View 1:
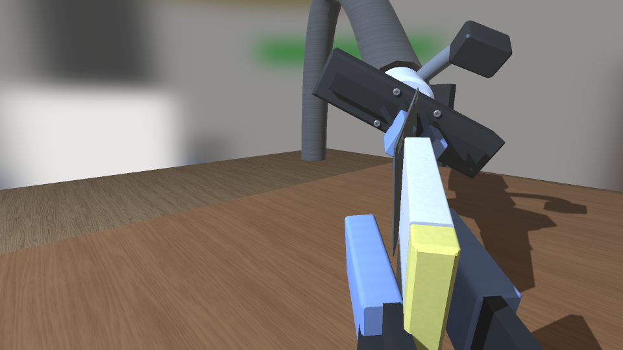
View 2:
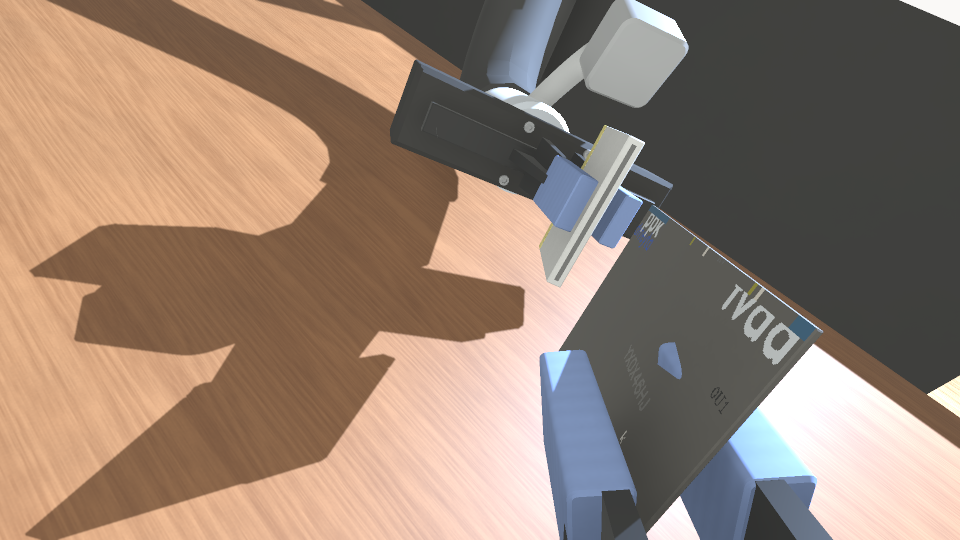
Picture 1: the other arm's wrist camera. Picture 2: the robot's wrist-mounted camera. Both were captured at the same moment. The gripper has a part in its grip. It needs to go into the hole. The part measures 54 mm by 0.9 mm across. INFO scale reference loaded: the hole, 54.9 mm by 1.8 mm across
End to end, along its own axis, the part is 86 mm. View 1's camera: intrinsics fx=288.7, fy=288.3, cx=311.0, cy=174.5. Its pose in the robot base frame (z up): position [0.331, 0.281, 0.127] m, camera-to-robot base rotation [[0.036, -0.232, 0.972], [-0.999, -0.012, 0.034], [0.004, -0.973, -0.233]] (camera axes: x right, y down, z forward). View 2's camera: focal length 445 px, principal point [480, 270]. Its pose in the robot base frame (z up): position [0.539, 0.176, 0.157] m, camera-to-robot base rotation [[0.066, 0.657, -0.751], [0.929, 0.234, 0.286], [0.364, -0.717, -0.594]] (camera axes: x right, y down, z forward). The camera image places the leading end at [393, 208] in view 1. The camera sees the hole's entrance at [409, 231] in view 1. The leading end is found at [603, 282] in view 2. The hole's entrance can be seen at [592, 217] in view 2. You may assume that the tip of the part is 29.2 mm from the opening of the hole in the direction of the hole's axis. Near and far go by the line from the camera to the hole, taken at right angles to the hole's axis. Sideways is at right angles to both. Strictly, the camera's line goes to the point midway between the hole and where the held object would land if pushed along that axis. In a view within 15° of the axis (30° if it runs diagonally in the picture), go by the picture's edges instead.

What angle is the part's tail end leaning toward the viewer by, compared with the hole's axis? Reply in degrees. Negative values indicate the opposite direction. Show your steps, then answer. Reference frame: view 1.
Leading end at [393, 208]
50 mm back along its center line: [408, 154]
If it were straight, that would be at [394, 157]
The difference has a component of 2.5 px toward the viewer
At about 1.67 px/mm, that's 2.5 / 1.67 = 1.5 mm
Its tail end leans asin(1.5 / 50) = 2° that way, so its leading end points away from the viewer
Answer: 2
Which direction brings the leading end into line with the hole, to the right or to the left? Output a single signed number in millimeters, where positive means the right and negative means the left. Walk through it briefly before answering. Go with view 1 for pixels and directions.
Leading end at [393, 208], hole at [409, 231]
Gap along the axis ≈ 29.2 mm
Pushed straight in, it lands at [392, 259]
Its miss has a component of 17.4 px to the left
Scale that way ≈ 3.41 px/mm
Offset = 17.4 / 3.41 = 5.1 mm
Answer: 5.1
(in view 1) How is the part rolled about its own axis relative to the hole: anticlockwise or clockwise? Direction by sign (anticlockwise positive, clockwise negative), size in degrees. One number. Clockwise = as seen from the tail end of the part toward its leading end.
-1
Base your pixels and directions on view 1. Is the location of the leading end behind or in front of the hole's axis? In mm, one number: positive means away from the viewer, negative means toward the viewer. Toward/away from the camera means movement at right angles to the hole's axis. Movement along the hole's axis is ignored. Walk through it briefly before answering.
View 1: leading end at [393, 208], hole at [409, 231]
View 2: leading end at [603, 282], hole at [592, 217]
Let g be the gap along the axis, d the offset away from view 1's camera, and s the offset to the right in view 1
s ≈ -5.1 mm
In view 1 it looks 9.2 mm out along the axis: 0.62 g - 0.79 d - 0.04 s = 9.2
In view 2 it looks -8.2 mm across the axis (right is positive): -0.91 d - 0.42 s = -8.2
Solving: g = 29.0 mm, d = 11.4 mm
Answer: 11.4
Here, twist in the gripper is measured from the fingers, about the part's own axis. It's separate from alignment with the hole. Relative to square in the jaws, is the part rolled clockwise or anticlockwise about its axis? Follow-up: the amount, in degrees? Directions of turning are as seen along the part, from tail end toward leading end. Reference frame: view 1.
Clockwise, 32°
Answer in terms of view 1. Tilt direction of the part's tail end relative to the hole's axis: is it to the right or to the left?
Right
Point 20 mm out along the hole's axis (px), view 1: [407, 195]
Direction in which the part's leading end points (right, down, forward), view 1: [-0.39, 0.49, -0.78]
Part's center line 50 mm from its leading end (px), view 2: [627, 361]
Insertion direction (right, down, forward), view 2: [0.05, -0.39, 0.92]
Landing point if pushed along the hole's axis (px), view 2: [586, 250]
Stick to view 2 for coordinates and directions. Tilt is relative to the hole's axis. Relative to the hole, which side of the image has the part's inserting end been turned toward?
Right
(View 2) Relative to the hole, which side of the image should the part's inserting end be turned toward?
Left
